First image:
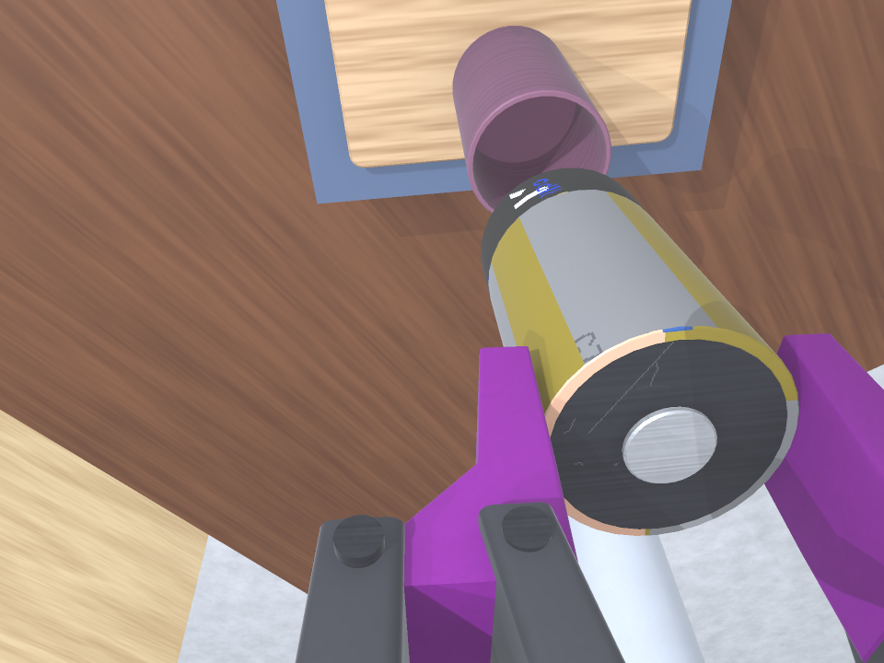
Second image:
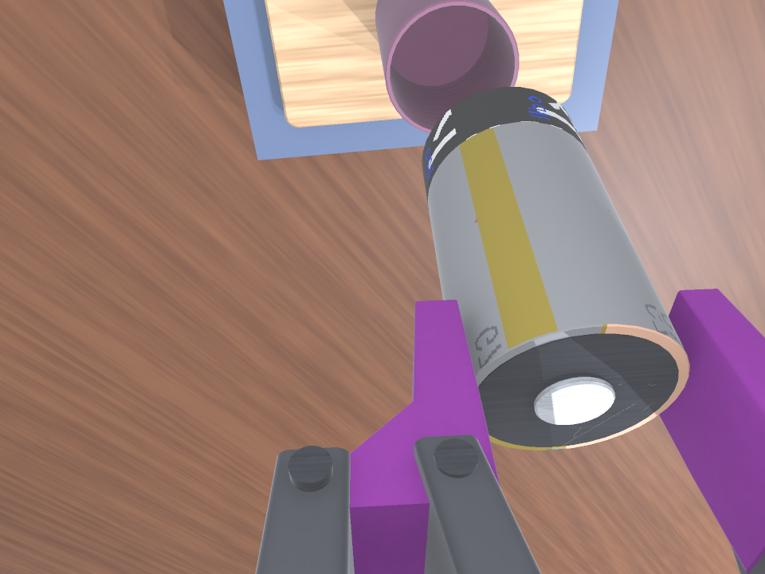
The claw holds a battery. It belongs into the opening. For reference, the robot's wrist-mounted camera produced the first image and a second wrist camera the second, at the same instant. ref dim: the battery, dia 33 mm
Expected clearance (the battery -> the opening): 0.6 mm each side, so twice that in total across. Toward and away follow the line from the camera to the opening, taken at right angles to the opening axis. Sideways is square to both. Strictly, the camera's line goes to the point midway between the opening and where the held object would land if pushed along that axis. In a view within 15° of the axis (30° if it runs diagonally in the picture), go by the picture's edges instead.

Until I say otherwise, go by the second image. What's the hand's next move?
Tilt the battery's back end 4° right and 7° towards the camera, pivoting on its tip. Move the battery 1.7 mm left and 3.9 mm towards the camera. Then push it straight in.
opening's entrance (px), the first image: (539, 162)
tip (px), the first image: (562, 248)
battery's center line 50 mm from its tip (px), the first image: (639, 391)
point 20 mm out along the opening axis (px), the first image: (554, 200)
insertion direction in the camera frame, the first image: [-0.06, -0.62, 0.78]
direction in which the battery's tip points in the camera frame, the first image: [-0.06, -0.50, 0.86]
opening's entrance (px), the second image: (452, 72)
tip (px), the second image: (497, 156)
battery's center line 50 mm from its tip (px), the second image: (554, 338)
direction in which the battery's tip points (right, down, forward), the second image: [-0.05, -0.73, 0.68]
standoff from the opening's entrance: 45.2 mm
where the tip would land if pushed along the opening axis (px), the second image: (463, 82)
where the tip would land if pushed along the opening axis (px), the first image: (527, 153)
